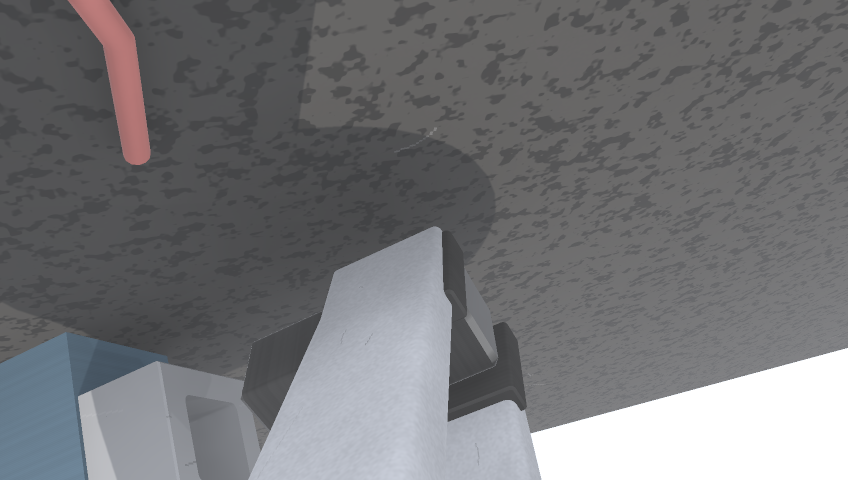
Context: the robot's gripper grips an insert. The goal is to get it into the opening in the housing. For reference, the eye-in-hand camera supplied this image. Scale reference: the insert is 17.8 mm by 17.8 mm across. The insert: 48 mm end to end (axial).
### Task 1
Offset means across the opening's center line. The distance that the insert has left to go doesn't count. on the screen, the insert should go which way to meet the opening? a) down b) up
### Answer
a
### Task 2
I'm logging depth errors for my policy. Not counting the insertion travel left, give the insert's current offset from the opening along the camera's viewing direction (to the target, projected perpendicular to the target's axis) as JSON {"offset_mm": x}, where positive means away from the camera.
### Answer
{"offset_mm": -1.5}
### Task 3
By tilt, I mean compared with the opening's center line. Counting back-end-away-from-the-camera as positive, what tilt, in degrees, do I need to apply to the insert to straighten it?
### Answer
-2.6 degrees
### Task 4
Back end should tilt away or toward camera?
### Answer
toward
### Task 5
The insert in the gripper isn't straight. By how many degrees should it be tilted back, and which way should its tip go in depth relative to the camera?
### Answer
2.6°, tip away from the camera
